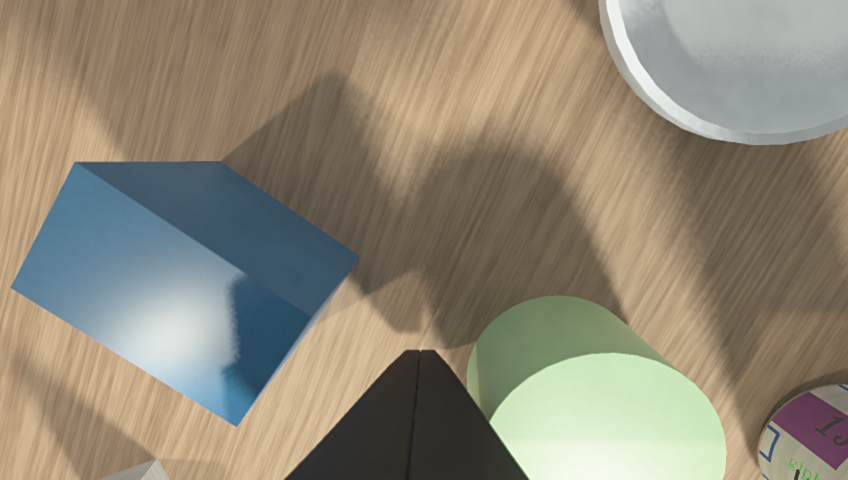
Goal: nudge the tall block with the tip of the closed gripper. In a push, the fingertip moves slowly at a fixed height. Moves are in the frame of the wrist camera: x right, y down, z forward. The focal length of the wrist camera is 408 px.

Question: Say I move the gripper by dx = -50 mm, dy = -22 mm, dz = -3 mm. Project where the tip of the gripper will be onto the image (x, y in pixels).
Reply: (281, 298)

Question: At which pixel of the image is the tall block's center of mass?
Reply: (226, 268)

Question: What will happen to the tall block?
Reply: It slides, and turns clockwise by about 35° (seen from above).
